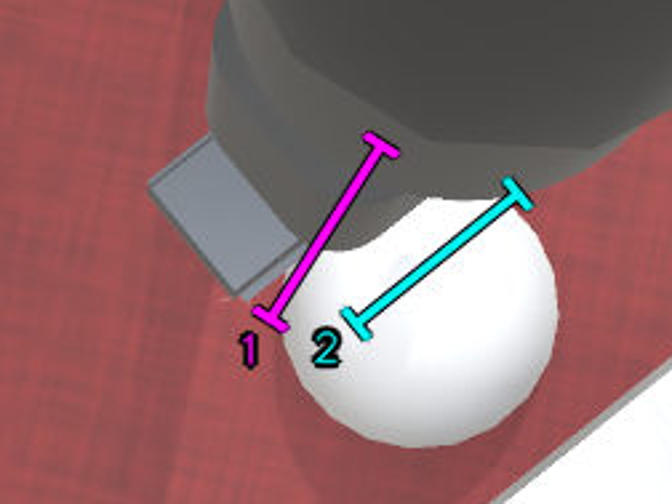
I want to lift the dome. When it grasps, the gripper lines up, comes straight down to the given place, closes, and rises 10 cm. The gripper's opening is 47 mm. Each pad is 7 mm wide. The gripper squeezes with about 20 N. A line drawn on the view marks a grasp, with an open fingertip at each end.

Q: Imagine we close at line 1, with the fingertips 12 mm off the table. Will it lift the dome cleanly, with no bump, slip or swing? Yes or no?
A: No
